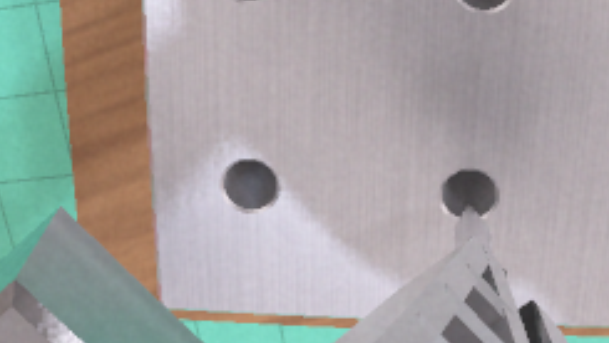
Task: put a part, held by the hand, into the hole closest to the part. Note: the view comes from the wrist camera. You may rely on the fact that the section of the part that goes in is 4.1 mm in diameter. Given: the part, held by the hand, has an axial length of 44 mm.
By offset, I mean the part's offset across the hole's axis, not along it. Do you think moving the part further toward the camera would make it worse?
No
